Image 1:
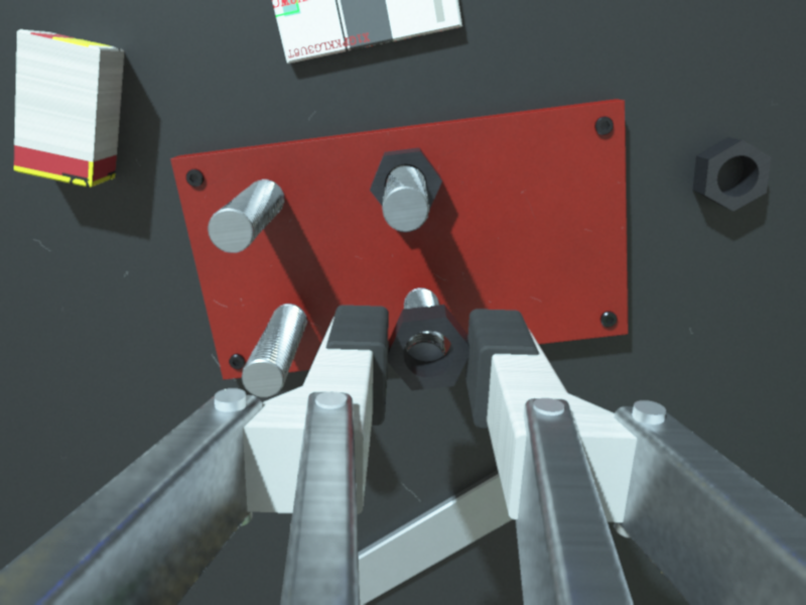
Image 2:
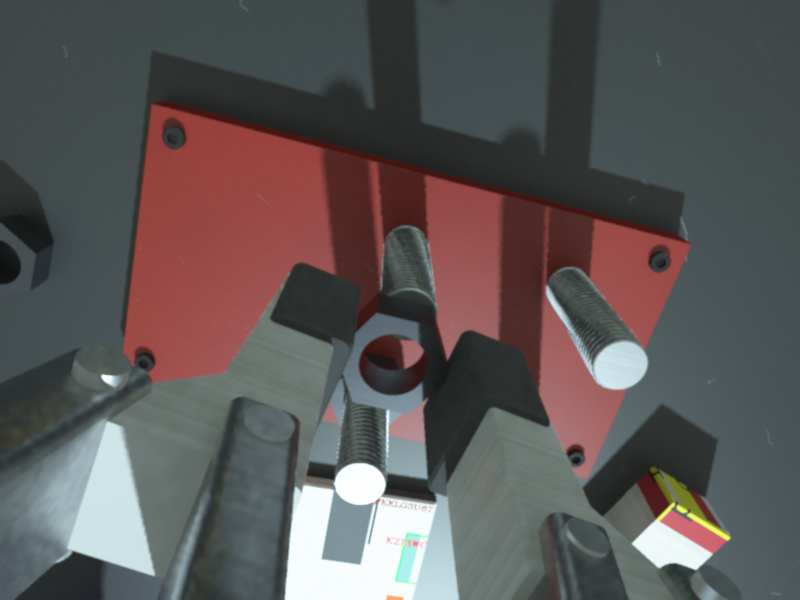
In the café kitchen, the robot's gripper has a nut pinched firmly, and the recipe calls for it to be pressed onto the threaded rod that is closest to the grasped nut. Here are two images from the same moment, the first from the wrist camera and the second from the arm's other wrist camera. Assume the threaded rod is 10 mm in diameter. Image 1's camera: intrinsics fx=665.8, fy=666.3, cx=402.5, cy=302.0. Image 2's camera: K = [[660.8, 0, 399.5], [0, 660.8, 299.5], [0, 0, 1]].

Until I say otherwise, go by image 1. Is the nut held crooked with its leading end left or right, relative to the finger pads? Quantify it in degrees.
0°

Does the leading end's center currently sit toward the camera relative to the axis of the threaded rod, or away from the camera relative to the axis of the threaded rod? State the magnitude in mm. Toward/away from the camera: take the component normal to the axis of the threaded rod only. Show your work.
Image 1: leading end at [427, 339], threaded rod at [424, 361]
Image 2: leading end at [393, 342], threaded rod at [408, 315]
Let g be the gap along the axis, d the offset away from image 1's camera, and s the offset to the right in image 1
s ≈ 1.0 mm
In image 1 it looks -4.8 mm out along the axis: 0.42 g + 0.91 d - 0.01 s = -4.8
In image 2 it looks 4.4 mm out along the axis: 0.39 g - 0.86 d - 0.31 s = 4.4
Solving: g = 0.2 mm, d = -5.4 mm
Answer: toward, 5.4 mm

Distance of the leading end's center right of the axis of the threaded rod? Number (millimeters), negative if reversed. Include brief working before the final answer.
Leading end at [427, 339], threaded rod at [424, 361]
Gap along the axis ≈ 0.1 mm
Pushed straight on, it lands at [427, 339]
Its miss has a component of 4.3 px right
Scale that way ≈ 4.42 px/mm
Offset = 4.3 / 4.42 = 1.0 mm
Answer: 1.0
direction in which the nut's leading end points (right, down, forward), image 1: [0.01, -0.33, 0.94]
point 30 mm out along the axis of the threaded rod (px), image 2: [412, 410]
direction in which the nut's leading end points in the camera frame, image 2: [0.00, -0.37, 0.93]
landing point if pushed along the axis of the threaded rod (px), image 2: [393, 341]
